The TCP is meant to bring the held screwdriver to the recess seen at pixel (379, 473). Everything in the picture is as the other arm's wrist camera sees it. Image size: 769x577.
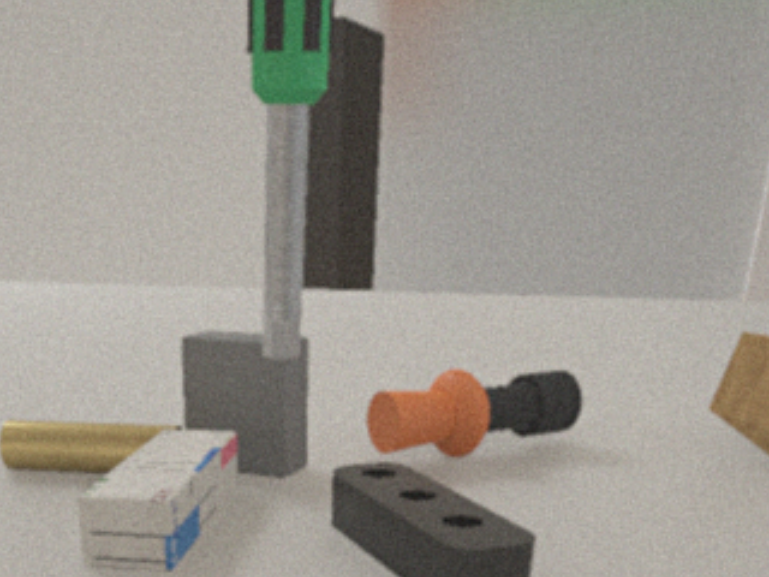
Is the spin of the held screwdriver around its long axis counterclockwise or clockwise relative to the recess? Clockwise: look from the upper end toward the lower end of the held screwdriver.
Clockwise
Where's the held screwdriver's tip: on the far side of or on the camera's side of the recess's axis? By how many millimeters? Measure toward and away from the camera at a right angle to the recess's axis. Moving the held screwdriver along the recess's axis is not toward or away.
Hard to tell from this view: somewhere between 0.0 mm and 11.0 mm to the far side. I'd look again from closer, or from another side.
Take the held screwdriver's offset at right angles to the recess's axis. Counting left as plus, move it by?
-26.7 mm
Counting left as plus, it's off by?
26.7 mm
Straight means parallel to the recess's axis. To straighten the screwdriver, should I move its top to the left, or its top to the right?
Top to the left
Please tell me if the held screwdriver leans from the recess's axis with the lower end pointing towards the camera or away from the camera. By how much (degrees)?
Away, 4 deg
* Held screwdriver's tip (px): (281, 357)
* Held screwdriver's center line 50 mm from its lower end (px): (287, 141)
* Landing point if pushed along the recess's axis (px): (280, 465)
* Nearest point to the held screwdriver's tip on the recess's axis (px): (384, 361)
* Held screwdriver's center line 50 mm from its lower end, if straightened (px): (282, 141)
